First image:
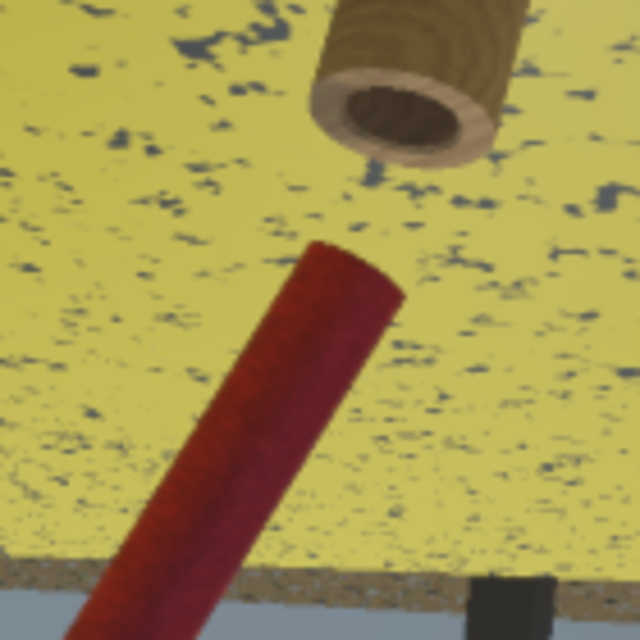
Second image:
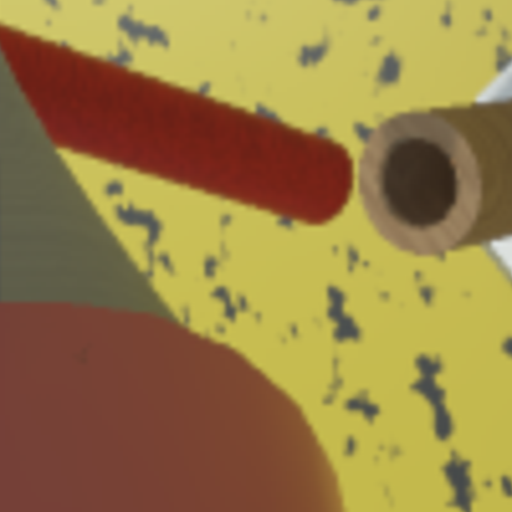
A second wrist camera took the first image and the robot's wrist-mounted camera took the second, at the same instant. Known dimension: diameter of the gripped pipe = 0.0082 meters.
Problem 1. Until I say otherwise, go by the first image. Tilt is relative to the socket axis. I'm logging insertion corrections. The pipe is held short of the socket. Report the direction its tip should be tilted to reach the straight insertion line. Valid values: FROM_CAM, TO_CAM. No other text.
FROM_CAM
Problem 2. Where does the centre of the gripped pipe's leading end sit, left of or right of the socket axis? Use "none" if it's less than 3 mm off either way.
none
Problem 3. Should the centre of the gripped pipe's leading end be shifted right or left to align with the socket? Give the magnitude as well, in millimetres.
0 mm
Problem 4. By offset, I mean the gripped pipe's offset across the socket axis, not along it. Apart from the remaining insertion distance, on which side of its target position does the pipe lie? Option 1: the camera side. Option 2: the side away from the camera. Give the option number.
2
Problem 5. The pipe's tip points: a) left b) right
b
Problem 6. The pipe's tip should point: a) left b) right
a
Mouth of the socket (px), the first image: (400, 121)
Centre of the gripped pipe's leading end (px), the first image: (356, 271)
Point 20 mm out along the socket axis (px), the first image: (332, 369)
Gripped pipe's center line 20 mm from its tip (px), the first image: (213, 502)
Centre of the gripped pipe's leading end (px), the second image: (319, 182)
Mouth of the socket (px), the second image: (417, 183)
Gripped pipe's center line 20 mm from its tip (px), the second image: (169, 132)
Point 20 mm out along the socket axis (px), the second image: (290, 205)
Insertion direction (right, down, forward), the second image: [0.69, -0.03, 0.72]
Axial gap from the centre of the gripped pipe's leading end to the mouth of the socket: 11 mm
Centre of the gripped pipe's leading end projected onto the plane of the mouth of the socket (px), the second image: (385, 171)
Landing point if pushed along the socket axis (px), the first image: (391, 144)
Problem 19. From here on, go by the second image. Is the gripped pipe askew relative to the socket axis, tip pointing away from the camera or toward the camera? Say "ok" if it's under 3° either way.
ok
